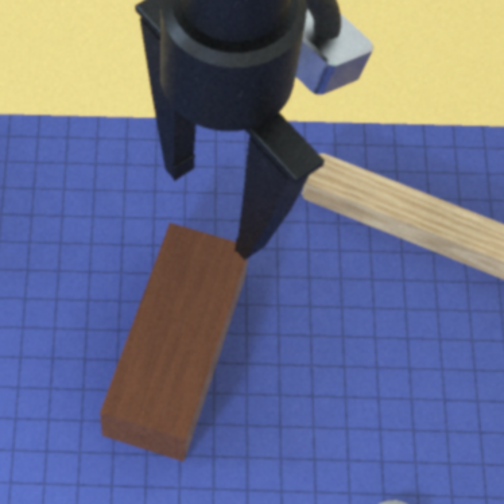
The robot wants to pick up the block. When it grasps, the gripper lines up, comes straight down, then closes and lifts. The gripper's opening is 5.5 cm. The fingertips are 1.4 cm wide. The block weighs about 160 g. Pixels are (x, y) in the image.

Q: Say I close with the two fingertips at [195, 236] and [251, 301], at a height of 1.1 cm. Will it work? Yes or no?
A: No
